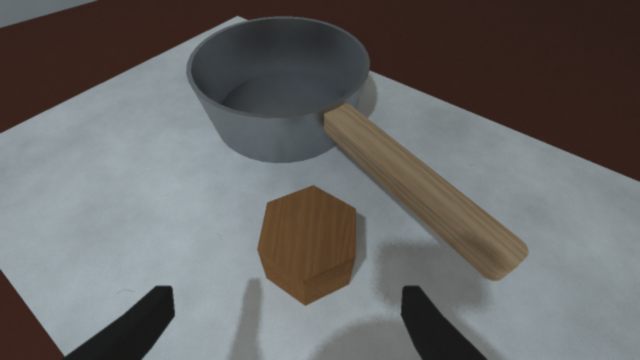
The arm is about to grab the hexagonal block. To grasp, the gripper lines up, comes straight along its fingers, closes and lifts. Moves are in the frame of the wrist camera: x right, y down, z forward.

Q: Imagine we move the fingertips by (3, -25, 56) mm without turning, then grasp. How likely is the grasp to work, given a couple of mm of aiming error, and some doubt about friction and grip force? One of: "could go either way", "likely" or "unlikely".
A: unlikely

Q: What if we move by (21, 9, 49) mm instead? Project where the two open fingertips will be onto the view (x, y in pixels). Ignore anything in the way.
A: (257, 283) and (417, 283)
